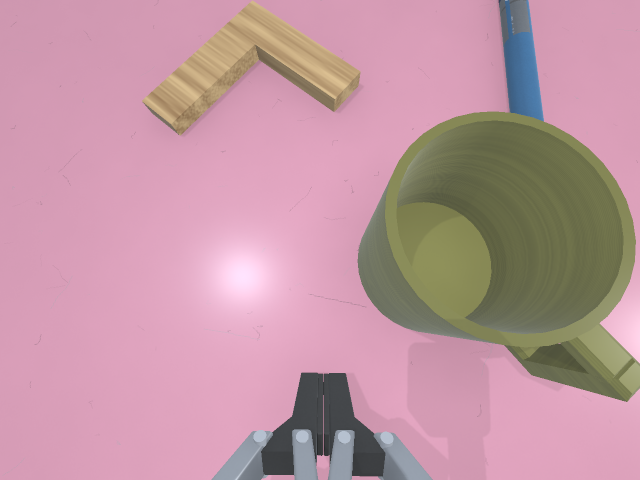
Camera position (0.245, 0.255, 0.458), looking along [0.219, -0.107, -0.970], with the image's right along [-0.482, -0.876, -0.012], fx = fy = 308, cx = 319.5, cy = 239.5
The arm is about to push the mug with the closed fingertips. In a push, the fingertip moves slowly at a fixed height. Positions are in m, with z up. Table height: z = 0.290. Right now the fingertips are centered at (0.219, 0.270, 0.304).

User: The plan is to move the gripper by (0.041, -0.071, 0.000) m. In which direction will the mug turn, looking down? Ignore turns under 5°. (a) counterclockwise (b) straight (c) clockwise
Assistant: c

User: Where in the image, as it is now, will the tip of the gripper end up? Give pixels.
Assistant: (405, 235)

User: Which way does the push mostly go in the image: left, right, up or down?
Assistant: up

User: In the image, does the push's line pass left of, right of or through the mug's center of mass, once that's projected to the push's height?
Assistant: Left of it

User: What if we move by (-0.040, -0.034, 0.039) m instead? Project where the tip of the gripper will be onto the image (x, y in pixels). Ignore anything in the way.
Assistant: (474, 470)

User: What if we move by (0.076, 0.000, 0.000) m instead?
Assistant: (252, 242)
